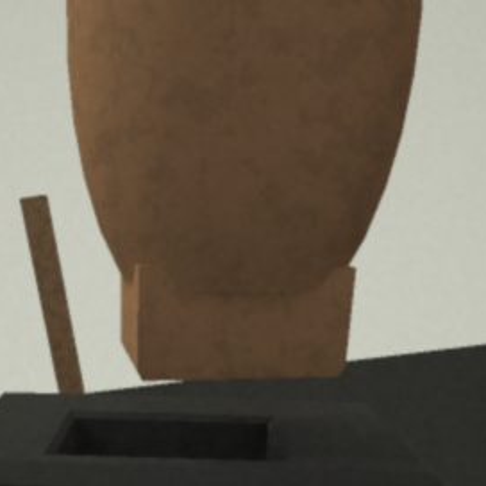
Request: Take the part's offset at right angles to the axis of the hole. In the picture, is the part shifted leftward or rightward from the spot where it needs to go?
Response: It's shifted rightward.

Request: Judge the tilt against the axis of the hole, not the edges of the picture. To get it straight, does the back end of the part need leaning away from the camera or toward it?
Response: Away from the camera

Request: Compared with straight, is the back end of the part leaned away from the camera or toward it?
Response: Toward the camera

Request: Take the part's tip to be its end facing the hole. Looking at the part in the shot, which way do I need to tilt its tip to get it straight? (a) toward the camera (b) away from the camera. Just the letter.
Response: a

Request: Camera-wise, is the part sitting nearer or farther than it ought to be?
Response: farther

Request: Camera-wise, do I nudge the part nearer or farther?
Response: nearer
